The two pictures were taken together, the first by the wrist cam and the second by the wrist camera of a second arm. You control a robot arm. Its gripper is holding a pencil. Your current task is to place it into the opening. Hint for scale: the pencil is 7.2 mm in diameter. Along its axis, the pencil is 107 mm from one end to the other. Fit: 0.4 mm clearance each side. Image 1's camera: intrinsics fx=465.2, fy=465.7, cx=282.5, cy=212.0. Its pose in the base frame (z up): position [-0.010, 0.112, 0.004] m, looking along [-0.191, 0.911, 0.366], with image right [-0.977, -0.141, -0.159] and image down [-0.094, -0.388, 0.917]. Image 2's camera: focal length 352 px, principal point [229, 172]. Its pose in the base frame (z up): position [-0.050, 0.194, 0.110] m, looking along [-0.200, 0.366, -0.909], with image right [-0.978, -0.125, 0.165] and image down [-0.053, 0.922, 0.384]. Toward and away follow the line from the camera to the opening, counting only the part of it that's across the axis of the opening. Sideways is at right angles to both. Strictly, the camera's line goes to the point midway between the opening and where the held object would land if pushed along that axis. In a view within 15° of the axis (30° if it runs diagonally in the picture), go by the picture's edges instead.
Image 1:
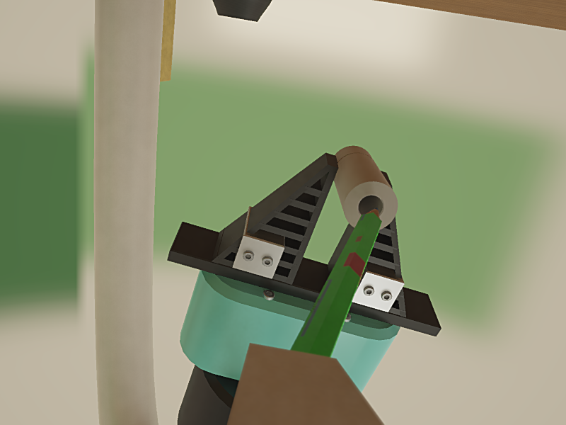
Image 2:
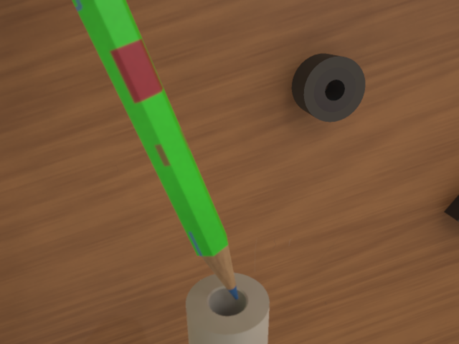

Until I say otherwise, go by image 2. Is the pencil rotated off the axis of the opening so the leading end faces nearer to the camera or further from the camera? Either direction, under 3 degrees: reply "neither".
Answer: neither
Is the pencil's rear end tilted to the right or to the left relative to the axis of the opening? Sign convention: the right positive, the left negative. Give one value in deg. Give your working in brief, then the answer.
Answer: Leading end at [236, 298]
50 mm back along its center line: [130, 67]
If it were straight, that would be at [235, 47]
The difference has a component of 104.6 px to the left
At about 6.57 px/mm, that's 104.6 / 6.57 = 15.9 mm
Its rear end leans asin(15.9 / 50) = 19° that way, so its leading end points to the right
Answer: -19
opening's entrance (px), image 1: [370, 207]
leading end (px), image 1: [376, 208]
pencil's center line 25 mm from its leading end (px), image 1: [364, 235]
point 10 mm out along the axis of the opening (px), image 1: [376, 219]
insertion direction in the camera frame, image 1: [0.00, -0.38, 0.92]
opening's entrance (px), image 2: [227, 300]
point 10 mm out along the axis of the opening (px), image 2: [226, 261]
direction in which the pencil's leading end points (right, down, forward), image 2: [0.33, 0.85, 0.41]
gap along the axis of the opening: 0.3 mm
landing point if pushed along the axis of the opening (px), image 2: [236, 299]
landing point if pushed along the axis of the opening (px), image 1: [376, 208]
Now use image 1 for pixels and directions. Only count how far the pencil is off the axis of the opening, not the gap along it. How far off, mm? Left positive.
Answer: -1.5 mm
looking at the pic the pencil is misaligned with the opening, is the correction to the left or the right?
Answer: to the left
